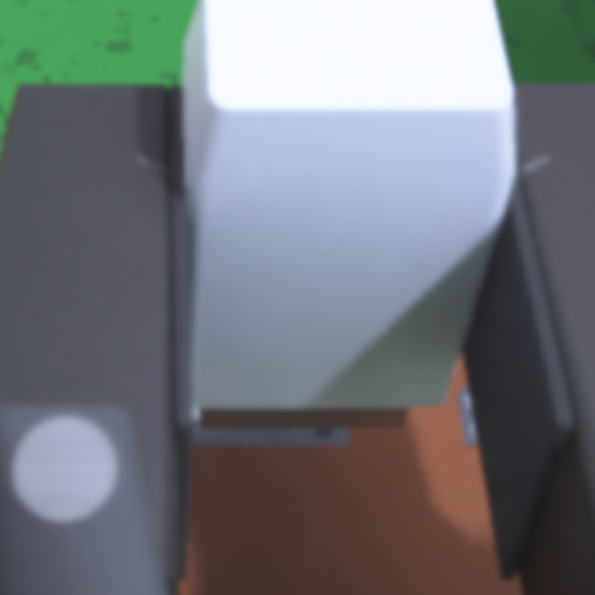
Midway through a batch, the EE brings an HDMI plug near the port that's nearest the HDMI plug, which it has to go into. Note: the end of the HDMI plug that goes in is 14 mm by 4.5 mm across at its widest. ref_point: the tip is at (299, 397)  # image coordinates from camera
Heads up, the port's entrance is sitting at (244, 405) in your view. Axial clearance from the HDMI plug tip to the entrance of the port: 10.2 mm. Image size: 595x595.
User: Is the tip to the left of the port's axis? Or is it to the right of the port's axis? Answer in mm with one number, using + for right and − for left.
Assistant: 4
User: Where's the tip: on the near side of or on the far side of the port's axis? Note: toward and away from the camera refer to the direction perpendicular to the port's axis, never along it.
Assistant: near side
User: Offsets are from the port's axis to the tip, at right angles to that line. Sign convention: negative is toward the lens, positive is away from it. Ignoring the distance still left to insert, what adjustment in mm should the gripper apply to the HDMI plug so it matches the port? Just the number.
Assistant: 3
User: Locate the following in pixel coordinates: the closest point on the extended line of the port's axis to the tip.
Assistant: (250, 341)
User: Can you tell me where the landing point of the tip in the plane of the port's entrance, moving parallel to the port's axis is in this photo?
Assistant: (289, 459)
